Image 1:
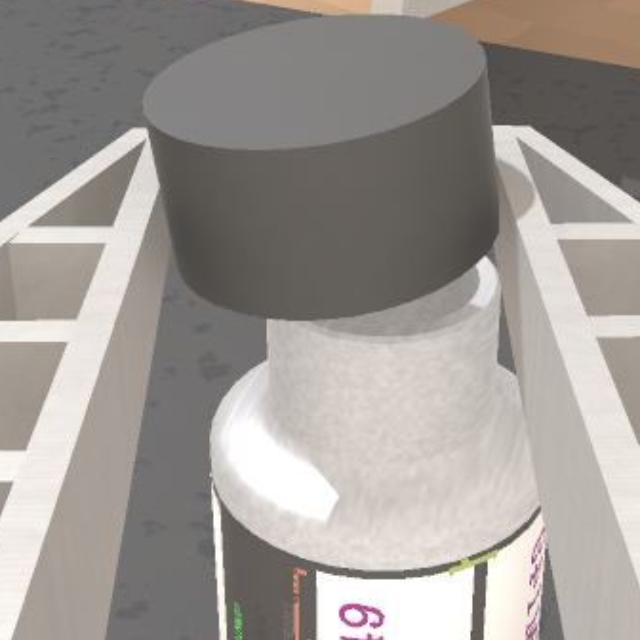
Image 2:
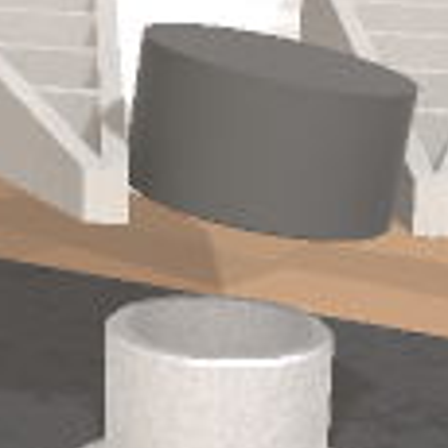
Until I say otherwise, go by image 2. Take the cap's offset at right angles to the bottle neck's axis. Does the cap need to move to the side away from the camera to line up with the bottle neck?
No

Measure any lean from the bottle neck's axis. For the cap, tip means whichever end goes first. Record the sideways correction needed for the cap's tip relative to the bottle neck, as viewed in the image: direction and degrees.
Right, 7°

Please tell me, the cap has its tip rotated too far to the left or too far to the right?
Too far to the left.

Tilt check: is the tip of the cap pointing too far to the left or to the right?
left

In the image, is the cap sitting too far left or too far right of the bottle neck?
Right

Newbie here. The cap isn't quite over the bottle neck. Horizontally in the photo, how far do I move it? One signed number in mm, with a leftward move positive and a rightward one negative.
+3 mm

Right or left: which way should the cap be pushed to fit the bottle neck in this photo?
It should be pushed to the left.
